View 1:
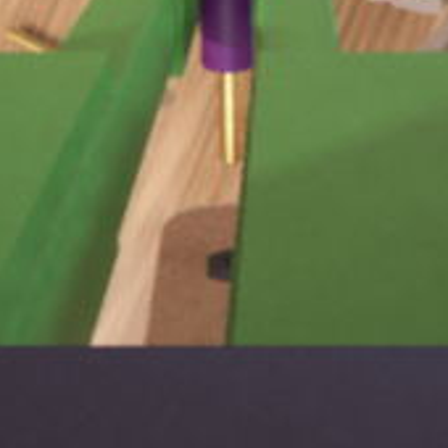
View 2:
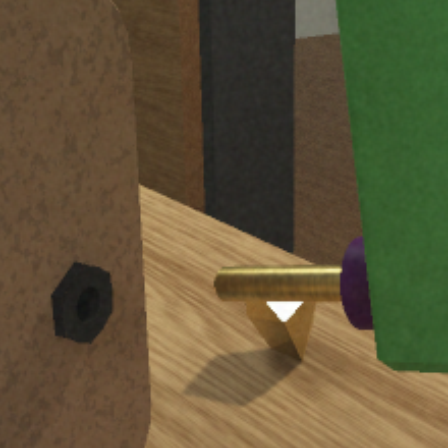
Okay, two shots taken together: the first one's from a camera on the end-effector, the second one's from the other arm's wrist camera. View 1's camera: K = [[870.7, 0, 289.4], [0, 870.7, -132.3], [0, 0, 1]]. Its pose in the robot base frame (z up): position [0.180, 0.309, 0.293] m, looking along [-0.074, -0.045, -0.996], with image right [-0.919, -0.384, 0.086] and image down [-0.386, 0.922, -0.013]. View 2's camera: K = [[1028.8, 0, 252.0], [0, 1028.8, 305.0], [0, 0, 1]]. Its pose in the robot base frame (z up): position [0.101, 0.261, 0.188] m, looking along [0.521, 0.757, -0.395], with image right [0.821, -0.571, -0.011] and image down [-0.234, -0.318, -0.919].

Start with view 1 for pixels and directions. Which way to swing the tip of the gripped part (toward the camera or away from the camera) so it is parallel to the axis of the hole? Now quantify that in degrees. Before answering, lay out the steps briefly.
If it were straight, the gripped part would be seen about 72° from end-on
It's seen about 60° from end-on
Its tail end leans 72 - 60 = 12° toward the camera, so its tip points away from the camera
So: Toward, 12°

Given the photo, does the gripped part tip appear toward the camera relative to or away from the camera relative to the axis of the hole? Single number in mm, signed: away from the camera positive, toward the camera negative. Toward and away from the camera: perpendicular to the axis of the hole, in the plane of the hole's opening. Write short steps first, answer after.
View 1: tip at (230, 160), hole at (234, 260)
View 2: tip at (221, 284), hole at (88, 304)
Let g be the gap along the axis, d the offset away from view 1's camera, and s the offset to the right in view 1
s ≈ -0.1 mm
In view 1 it looks 15.5 mm out along the axis: 0.92 g + 0.4 d = 15.5
In view 2 it looks -5.9 mm across the axis (down is positive): 0.88 d + 0.48 s = -5.9
Solving: g = 19.7 mm, d = -6.6 mm
So: -6.6
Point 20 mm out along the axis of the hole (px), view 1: (231, 147)
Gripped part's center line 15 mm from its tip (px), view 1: (229, 78)
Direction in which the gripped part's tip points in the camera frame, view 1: [0.00, 0.98, 0.19]
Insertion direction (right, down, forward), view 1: [0.03, 1.00, -0.01]
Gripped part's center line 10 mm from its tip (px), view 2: (296, 283)
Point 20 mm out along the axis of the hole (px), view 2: (223, 338)
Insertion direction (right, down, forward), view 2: [-0.86, -0.19, 0.48]
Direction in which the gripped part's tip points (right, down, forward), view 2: [-0.83, -0.01, 0.55]
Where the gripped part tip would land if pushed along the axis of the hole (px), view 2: (85, 254)
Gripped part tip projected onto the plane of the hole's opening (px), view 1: (234, 277)
